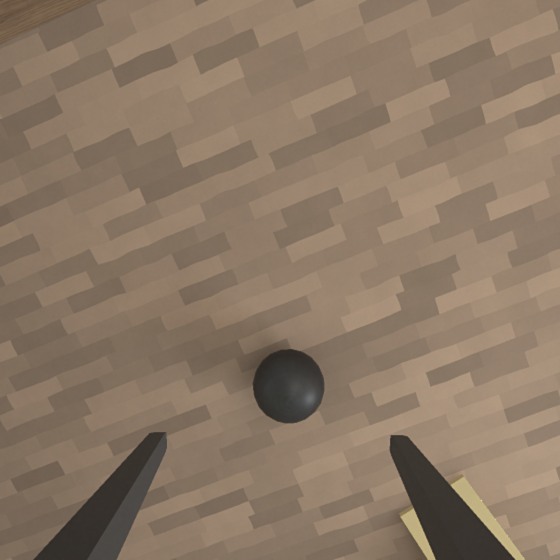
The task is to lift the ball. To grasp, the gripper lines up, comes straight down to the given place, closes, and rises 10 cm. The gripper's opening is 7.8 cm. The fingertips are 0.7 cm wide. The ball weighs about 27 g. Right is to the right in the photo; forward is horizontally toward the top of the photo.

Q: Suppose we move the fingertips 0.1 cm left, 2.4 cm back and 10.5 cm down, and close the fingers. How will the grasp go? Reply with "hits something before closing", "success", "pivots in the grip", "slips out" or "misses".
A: success
